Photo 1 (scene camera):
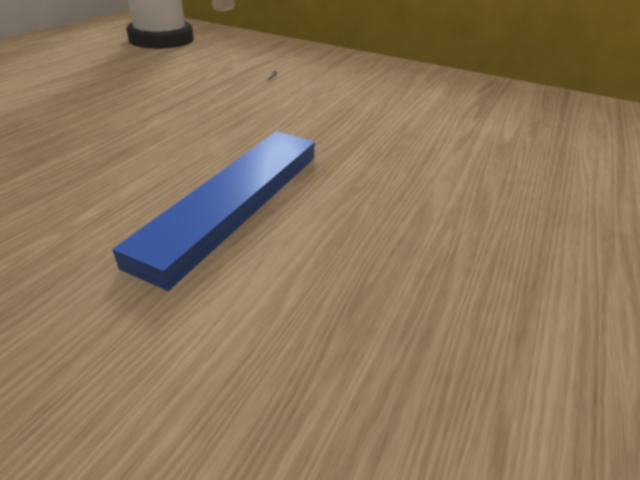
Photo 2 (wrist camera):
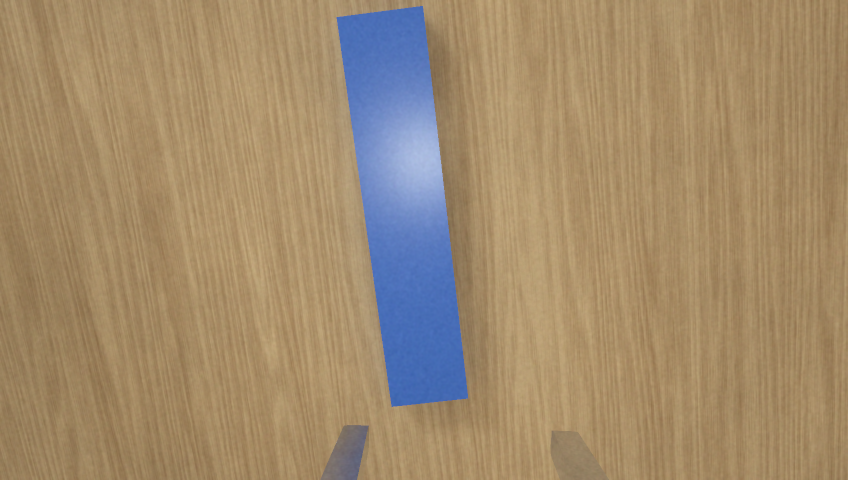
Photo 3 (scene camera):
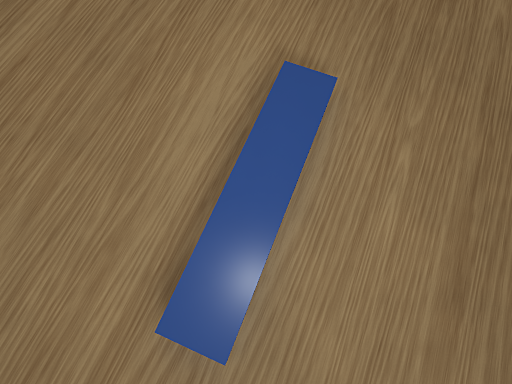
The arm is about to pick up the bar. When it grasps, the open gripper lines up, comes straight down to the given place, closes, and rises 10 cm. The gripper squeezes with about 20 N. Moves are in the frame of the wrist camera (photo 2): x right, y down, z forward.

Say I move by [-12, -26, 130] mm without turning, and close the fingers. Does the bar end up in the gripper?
Yes
